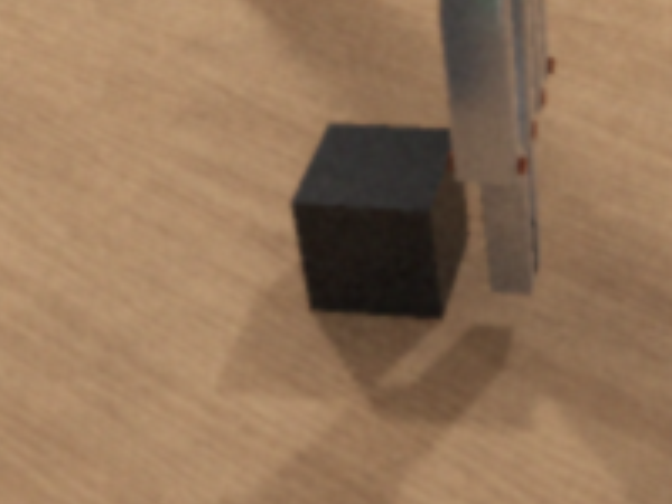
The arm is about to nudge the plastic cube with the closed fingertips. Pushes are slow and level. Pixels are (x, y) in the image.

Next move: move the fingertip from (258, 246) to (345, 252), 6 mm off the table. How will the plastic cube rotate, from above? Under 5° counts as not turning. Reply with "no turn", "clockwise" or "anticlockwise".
no turn

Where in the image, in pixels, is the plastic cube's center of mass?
(384, 219)
